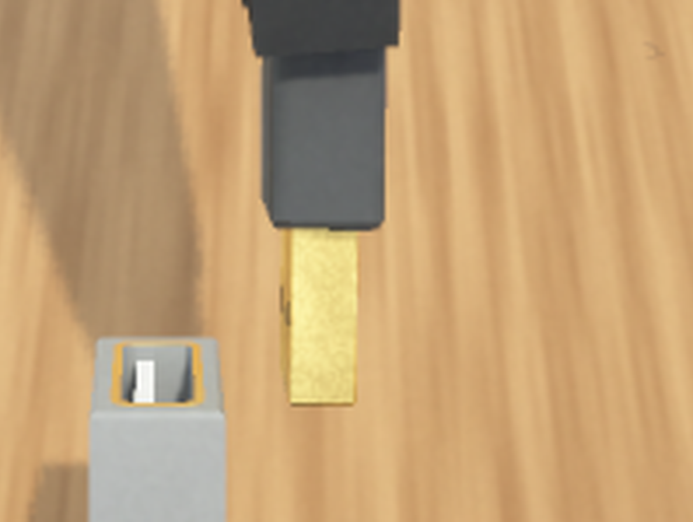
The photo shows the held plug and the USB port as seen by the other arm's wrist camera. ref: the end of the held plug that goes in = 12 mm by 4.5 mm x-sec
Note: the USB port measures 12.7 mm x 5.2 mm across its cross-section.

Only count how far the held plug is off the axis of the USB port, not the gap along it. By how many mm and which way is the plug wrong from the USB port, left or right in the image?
11.3 mm right

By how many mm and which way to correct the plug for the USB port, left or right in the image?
11.3 mm left

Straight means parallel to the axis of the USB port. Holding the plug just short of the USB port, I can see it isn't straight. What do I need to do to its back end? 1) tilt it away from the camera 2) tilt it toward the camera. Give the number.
2

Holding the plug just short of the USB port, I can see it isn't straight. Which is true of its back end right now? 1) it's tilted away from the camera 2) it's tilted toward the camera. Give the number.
1

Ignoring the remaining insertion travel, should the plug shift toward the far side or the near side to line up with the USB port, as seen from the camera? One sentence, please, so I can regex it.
It should shift toward the far side.

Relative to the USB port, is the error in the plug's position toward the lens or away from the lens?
Toward the lens

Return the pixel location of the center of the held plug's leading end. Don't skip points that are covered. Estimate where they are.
(316, 387)

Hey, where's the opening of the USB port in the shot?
(157, 372)

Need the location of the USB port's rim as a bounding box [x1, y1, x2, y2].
[120, 344, 194, 402]

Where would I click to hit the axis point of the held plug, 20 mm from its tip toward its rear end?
(320, 100)

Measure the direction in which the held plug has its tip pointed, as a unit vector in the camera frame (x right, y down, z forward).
[-0.01, 1.00, 0.02]

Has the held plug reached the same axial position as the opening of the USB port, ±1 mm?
yes

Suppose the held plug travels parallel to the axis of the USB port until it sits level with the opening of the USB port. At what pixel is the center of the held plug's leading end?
(316, 400)

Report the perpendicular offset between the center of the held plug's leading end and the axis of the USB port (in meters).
0.0125 m
